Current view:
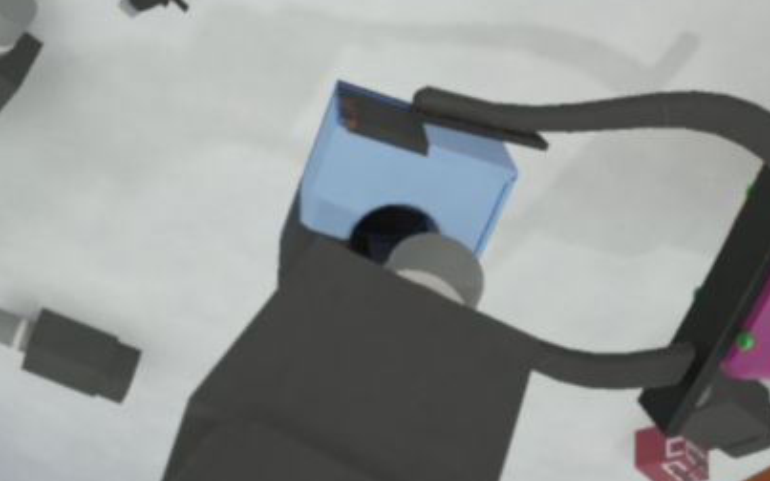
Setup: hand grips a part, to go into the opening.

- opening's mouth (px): (395, 248)
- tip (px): (436, 275)
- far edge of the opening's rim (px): (404, 288)
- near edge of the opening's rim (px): (386, 207)
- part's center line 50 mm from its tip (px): (352, 438)
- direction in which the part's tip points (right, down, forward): [0.35, -0.29, 0.89]
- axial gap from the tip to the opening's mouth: 13 mm
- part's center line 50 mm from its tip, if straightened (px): (476, 446)
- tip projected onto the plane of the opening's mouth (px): (428, 242)
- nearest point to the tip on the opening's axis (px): (401, 281)
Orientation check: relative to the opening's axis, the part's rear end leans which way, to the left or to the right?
left
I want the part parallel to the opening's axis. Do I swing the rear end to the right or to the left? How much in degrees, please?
right, 20.0 degrees
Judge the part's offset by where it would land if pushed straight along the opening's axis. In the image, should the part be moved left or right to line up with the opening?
Left
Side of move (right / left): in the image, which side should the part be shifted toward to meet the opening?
Left
